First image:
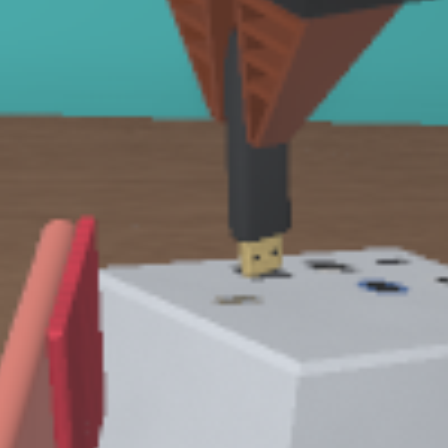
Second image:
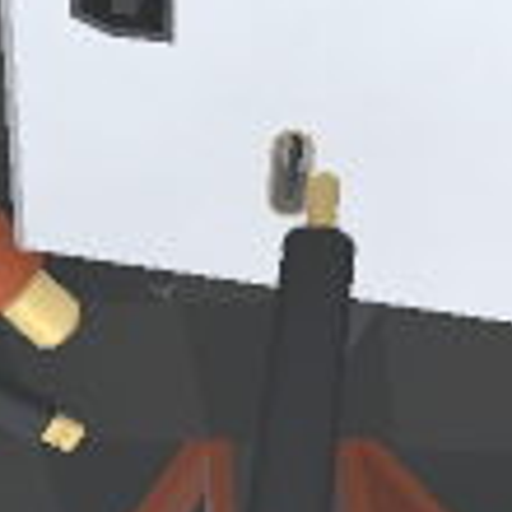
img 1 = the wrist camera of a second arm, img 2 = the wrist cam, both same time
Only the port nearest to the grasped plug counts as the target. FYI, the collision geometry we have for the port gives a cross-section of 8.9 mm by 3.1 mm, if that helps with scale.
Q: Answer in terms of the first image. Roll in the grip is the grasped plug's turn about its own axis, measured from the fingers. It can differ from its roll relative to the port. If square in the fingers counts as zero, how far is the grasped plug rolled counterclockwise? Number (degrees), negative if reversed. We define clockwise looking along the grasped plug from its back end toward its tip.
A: 1

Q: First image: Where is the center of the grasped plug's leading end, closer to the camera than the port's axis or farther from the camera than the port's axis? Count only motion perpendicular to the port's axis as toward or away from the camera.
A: Closer

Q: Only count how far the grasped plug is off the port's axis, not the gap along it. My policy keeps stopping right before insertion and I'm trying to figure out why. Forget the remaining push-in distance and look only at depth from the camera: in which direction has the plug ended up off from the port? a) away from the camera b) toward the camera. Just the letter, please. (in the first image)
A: b

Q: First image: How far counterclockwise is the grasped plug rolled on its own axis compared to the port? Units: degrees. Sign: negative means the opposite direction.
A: -1

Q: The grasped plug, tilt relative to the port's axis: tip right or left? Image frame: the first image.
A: Right

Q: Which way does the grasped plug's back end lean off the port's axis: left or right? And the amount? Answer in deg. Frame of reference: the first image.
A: Left, 7°

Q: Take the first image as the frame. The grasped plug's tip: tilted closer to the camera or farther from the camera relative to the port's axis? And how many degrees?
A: Farther, 9°

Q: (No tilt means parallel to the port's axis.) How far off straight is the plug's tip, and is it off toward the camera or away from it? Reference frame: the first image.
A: 9°, away from the camera

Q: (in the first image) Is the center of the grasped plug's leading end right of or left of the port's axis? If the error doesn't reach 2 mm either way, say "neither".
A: Right

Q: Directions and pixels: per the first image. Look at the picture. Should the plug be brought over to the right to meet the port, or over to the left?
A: left
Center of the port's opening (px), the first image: [237, 300]
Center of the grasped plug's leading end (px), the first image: [261, 270]
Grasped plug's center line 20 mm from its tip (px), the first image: [258, 162]
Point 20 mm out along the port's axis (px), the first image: [249, 189]
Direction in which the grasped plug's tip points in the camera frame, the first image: [0.01, 0.91, 0.41]
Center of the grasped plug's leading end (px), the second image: [322, 203]
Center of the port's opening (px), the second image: [290, 174]
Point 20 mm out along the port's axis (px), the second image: [258, 316]
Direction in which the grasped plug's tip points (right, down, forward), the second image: [0.17, -0.74, 0.65]
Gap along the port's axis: 6.2 mm
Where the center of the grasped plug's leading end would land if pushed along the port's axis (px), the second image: [330, 163]
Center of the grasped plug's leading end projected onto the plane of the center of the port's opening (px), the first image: [258, 304]

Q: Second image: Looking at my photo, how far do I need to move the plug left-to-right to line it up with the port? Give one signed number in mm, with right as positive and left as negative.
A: -3.3 mm

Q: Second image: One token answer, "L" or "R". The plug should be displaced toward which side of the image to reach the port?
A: L
